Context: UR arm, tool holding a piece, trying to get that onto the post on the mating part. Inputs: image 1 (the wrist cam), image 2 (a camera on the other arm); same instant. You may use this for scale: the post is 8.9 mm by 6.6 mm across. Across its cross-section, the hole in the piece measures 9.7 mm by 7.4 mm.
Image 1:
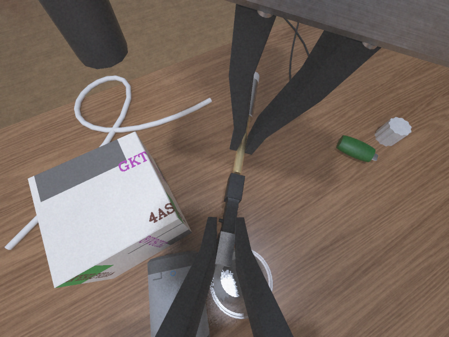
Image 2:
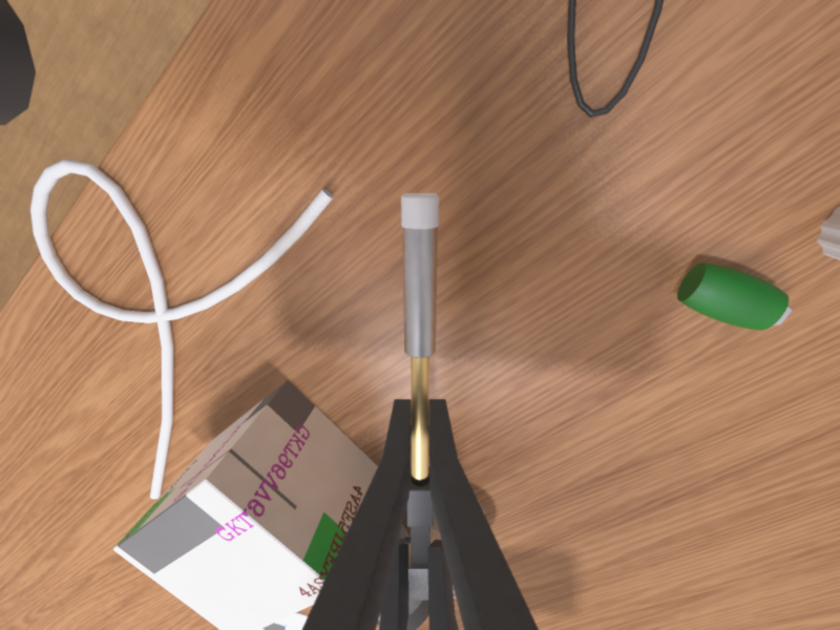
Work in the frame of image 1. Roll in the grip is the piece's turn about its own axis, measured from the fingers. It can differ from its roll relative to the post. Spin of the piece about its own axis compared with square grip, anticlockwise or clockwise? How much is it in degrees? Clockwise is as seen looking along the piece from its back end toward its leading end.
Clockwise, 10.0°
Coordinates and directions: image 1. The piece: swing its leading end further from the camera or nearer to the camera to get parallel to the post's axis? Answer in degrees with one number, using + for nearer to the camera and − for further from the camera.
0.0
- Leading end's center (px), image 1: [236, 177]
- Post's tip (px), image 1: [236, 173]
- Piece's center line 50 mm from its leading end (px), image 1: [224, 244]
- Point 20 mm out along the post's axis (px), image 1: [232, 198]
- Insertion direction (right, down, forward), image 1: [0.18, -0.88, 0.44]
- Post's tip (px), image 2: [420, 472]
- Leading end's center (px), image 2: [420, 477]
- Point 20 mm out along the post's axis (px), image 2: [420, 510]
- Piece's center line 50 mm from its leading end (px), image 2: [420, 565]
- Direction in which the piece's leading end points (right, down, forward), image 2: [0.00, -0.94, -0.35]
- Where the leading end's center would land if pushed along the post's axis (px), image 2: [420, 472]
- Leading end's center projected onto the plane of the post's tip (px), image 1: [236, 174]
